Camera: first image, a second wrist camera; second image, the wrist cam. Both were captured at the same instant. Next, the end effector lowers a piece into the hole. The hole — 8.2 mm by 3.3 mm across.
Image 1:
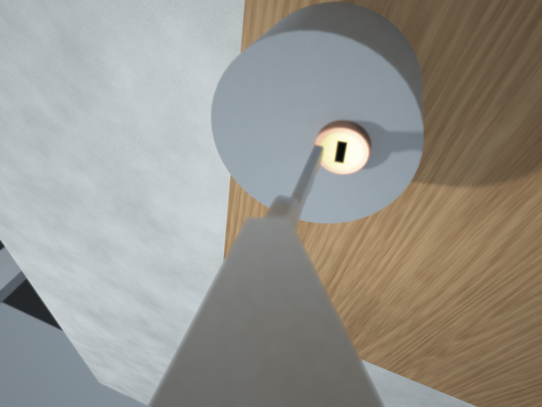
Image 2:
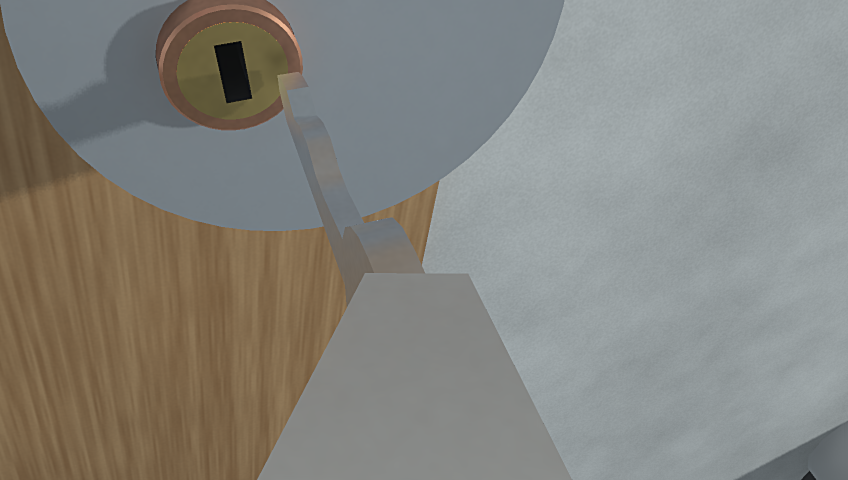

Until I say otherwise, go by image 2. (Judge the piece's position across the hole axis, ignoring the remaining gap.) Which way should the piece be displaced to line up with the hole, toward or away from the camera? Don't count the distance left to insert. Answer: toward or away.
toward

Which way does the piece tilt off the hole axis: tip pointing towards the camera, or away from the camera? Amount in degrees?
3 deg towards

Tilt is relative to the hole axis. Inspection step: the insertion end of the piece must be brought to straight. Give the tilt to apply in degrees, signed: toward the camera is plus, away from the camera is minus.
-3°

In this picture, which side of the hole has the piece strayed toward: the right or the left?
It has strayed toward the right.

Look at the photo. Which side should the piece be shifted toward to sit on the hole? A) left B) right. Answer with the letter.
A
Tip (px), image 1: [319, 151]
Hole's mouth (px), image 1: [340, 152]
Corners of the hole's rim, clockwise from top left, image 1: [337, 140], [348, 141], [344, 163], [333, 162]
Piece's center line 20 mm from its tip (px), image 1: [303, 188]
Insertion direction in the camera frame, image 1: [0.32, -0.65, 0.69]
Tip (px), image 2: [288, 81]
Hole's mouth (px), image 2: [233, 72]
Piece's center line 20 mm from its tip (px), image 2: [328, 184]
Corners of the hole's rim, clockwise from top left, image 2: [213, 45], [241, 40], [252, 98], [226, 103]
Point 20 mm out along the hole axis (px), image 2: [263, 168]
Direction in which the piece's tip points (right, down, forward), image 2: [-0.32, -0.69, 0.65]
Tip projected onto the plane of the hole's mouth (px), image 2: [284, 69]
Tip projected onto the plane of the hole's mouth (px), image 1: [321, 146]
